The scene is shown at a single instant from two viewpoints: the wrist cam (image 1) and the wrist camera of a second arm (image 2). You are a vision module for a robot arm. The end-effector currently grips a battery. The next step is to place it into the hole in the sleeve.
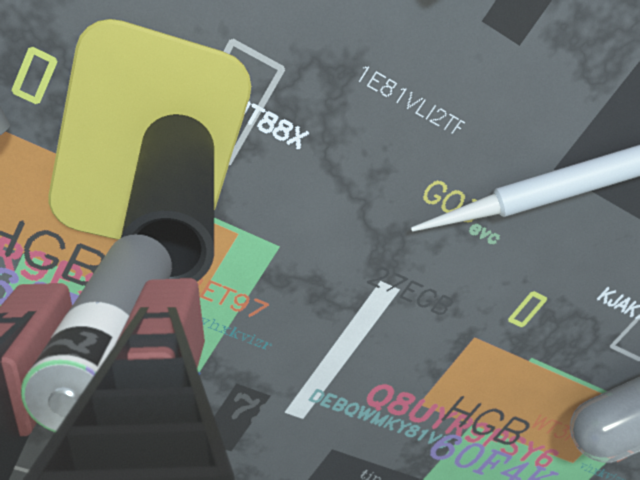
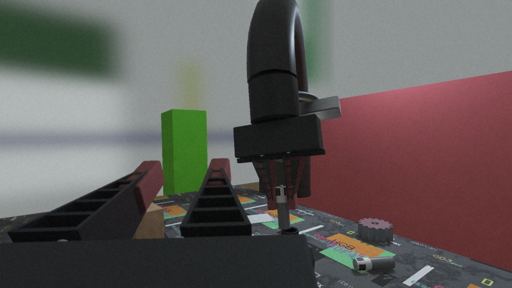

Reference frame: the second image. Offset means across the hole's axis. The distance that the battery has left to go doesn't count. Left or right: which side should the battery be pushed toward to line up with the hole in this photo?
right
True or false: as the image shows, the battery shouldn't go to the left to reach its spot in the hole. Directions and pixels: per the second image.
True
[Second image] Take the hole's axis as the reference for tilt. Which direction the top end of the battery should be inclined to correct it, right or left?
It should be inclined to the right.
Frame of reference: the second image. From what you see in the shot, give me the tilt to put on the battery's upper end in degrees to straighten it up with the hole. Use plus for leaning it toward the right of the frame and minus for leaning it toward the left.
4°
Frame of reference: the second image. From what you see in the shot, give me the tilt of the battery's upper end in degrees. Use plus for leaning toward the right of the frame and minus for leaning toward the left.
-4°
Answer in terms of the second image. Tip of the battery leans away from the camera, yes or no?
No
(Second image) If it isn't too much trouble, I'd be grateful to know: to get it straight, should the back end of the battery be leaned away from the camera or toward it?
Toward
